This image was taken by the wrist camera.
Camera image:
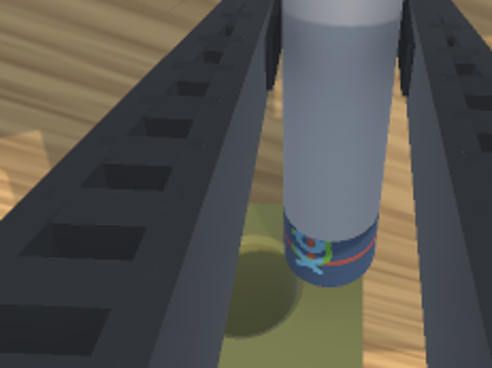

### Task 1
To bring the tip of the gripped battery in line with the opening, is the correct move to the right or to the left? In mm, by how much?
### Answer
16.0 mm left
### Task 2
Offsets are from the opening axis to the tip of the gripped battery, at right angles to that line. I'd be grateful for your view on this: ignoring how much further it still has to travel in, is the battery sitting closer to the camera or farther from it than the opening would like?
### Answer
farther
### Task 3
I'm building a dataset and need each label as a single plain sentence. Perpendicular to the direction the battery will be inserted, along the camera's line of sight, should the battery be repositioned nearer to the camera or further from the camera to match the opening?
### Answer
It should be repositioned nearer to the camera.
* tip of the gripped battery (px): [329, 246]
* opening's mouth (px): [247, 282]
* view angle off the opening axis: 34°
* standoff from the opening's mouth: 1.7 mm
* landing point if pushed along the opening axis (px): [329, 251]
